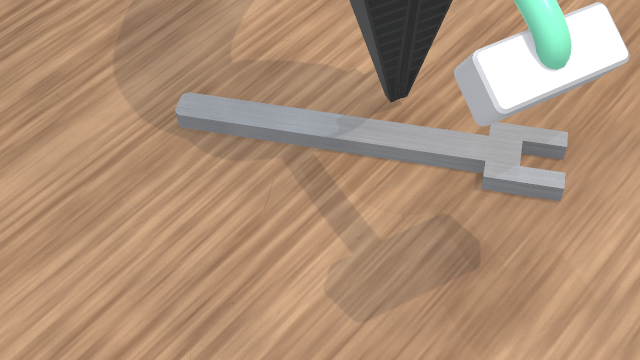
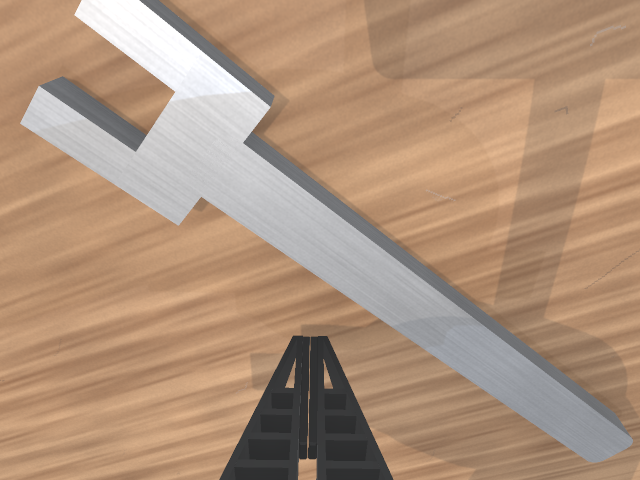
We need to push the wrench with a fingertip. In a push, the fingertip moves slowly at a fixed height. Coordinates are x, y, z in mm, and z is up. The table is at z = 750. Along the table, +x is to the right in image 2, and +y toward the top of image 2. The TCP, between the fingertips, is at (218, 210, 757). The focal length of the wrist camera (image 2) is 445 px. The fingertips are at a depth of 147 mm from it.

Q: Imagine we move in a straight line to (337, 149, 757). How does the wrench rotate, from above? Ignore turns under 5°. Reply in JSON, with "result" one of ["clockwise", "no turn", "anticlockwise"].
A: {"result": "no turn"}
